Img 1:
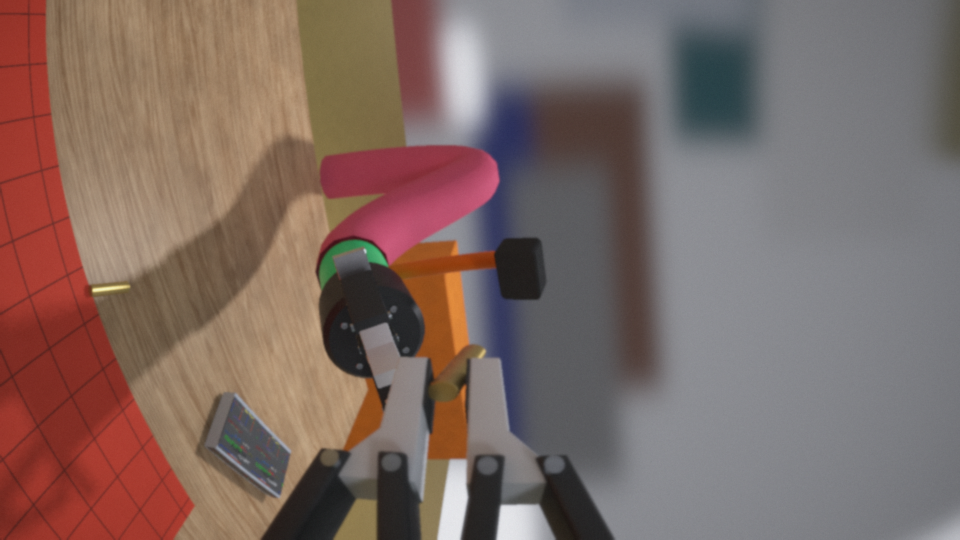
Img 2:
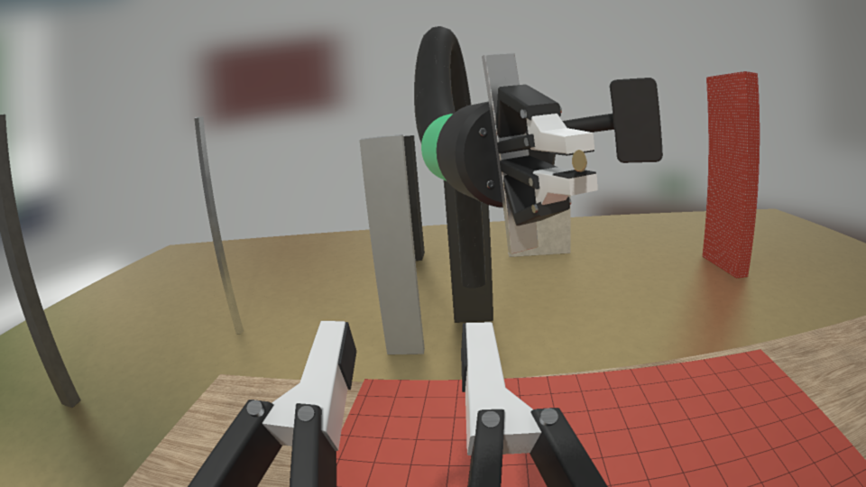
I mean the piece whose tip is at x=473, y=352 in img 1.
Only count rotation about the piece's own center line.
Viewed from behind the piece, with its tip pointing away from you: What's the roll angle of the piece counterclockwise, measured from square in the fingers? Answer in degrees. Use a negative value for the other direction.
8
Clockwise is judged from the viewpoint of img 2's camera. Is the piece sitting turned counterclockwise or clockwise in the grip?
Clockwise
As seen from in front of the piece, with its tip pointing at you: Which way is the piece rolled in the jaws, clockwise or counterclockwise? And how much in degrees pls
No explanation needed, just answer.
Clockwise, 8 degrees
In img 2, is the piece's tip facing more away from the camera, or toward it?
Toward
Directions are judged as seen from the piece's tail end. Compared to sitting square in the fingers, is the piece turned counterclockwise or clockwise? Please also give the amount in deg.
Counterclockwise, 8 degrees
